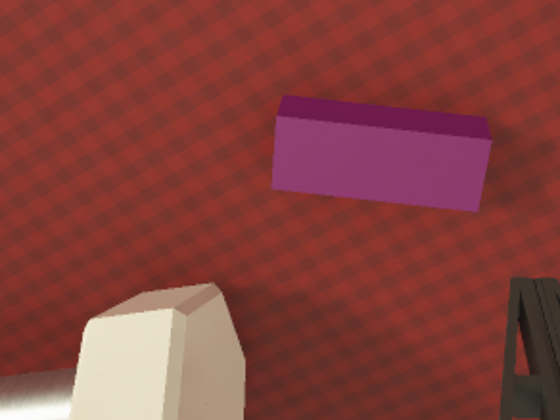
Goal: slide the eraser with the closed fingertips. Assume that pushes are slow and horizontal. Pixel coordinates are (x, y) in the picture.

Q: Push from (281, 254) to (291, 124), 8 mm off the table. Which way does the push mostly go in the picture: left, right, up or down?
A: up

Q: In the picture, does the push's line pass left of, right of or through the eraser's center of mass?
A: Left of it

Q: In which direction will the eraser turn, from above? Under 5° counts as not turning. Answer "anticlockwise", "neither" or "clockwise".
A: clockwise
